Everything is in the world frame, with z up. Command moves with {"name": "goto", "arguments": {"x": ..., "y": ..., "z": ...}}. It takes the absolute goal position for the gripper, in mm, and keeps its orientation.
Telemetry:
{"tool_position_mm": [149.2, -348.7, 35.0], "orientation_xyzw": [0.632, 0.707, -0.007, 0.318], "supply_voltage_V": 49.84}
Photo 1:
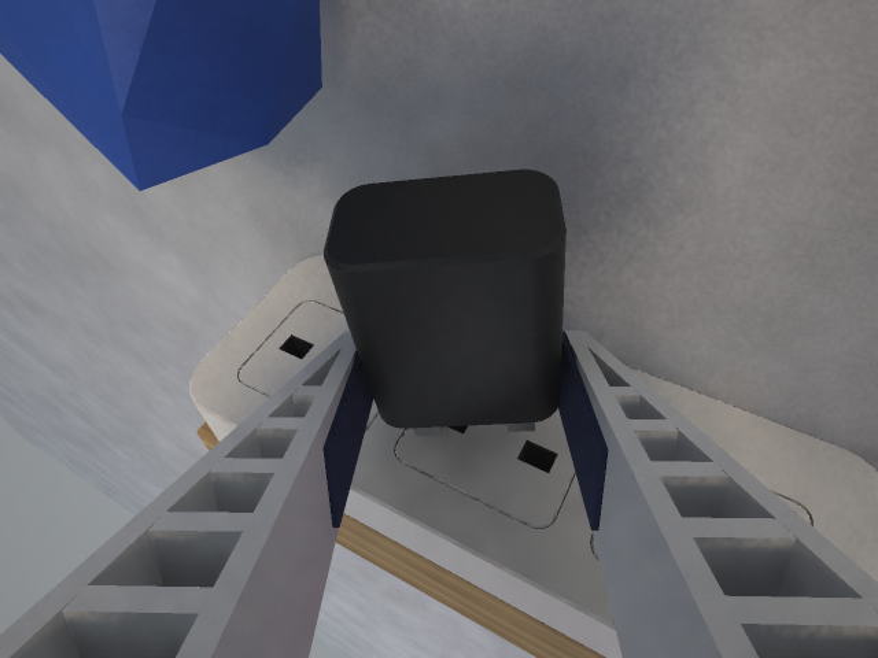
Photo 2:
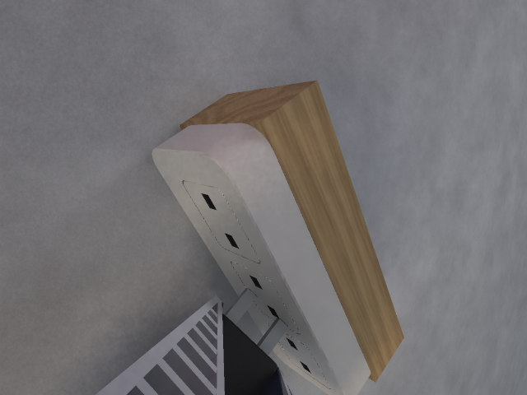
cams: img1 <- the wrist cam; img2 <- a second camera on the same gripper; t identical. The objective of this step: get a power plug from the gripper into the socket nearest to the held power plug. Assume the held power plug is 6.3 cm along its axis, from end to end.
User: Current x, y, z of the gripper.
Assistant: [149.2, -348.7, 35.0]
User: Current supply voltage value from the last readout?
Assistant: 49.84 V
